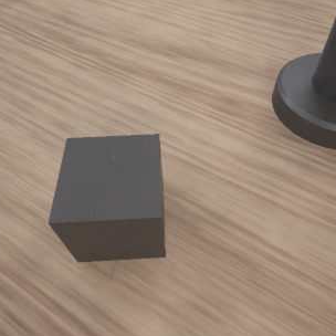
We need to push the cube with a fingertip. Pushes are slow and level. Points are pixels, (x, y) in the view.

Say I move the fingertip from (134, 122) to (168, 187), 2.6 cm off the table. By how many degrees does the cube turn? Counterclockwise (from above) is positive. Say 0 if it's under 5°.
-42
